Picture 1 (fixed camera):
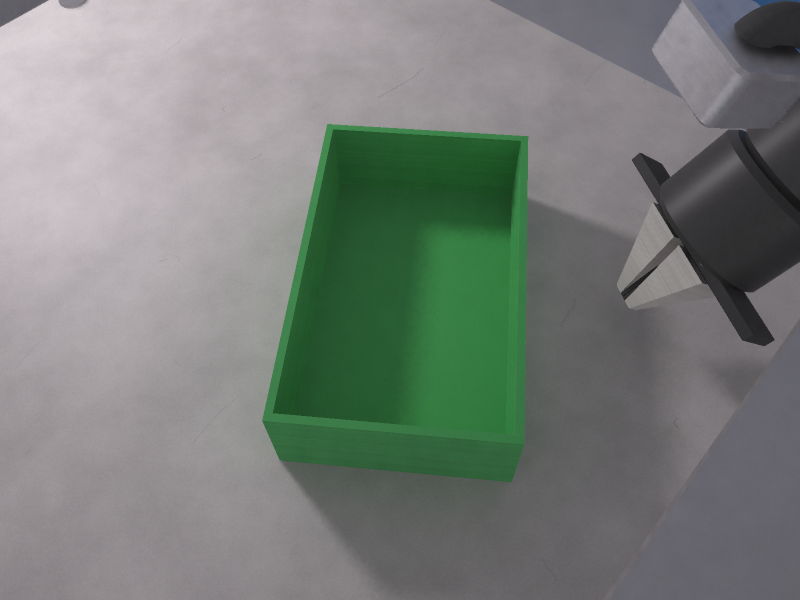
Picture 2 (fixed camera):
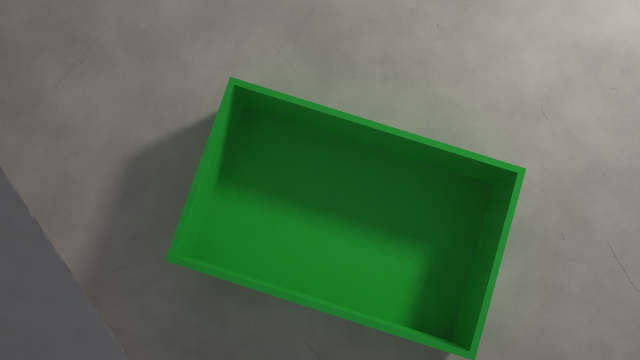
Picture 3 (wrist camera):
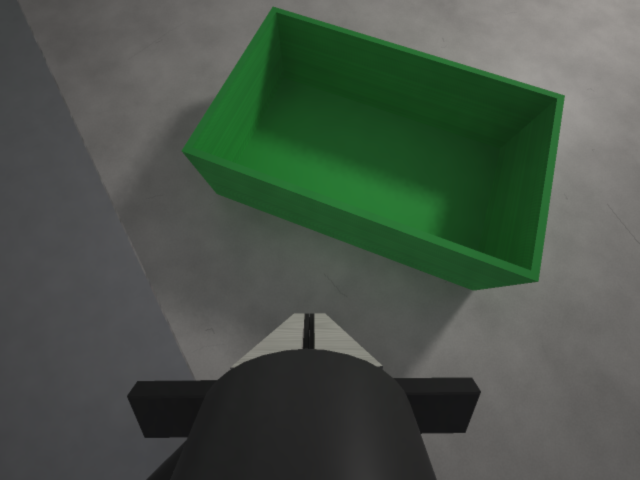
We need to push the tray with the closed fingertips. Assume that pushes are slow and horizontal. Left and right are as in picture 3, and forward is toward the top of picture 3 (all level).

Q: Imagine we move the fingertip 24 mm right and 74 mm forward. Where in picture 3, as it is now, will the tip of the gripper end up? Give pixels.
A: [351, 184]

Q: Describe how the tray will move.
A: It slides along with almost no turn.

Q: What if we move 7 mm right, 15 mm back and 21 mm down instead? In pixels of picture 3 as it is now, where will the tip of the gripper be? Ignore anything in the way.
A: [321, 344]

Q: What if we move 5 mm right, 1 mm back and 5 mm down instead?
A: [319, 319]
